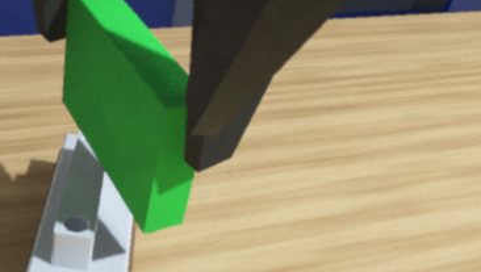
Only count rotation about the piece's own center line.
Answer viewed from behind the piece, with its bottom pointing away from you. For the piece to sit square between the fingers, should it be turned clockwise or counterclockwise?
counterclockwise
